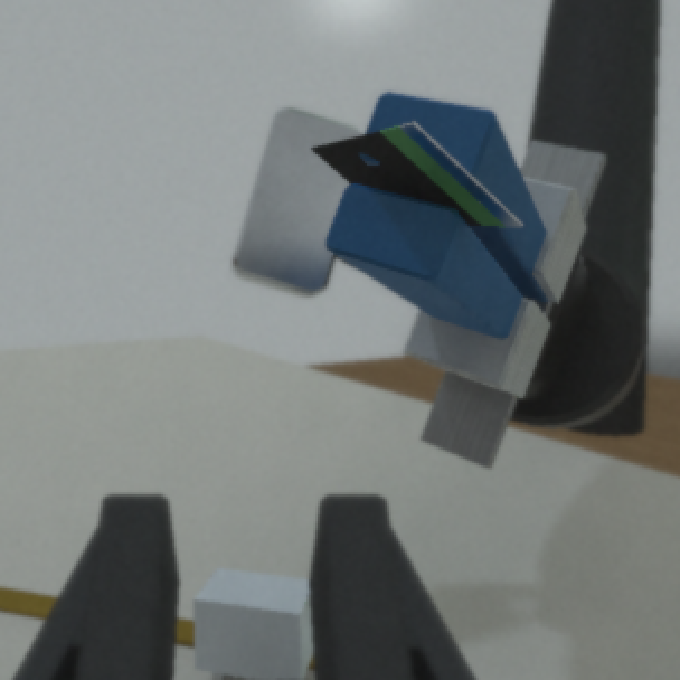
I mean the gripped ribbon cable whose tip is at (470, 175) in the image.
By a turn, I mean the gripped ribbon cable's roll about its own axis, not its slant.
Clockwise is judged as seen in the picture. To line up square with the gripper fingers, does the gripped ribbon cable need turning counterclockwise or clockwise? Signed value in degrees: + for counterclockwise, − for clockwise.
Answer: 16

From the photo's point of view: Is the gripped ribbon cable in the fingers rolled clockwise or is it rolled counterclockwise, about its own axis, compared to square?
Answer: clockwise
